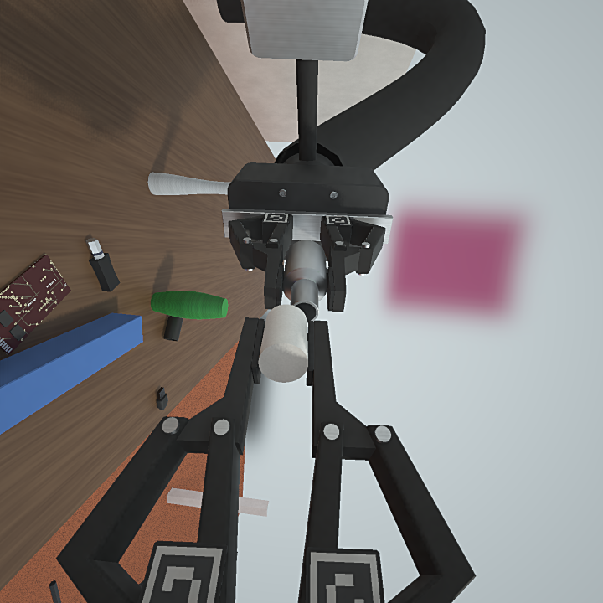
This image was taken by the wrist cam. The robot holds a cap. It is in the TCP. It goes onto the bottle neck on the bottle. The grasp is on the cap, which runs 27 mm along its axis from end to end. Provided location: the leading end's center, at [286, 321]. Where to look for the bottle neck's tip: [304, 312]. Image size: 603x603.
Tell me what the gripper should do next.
Swing the cap's back end 7° to the far side, pivoting on its leading end. Shift the cap 7.4 mm right. Then slide it straight on.
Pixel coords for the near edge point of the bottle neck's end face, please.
[305, 300]
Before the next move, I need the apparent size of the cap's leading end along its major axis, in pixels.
41 px
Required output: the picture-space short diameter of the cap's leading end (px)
34 px
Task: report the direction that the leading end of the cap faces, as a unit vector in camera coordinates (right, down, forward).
[0.00, -0.47, 0.88]
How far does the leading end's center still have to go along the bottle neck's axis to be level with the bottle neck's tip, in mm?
7.2 mm
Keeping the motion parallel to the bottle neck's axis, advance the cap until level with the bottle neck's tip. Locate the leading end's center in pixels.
[287, 311]
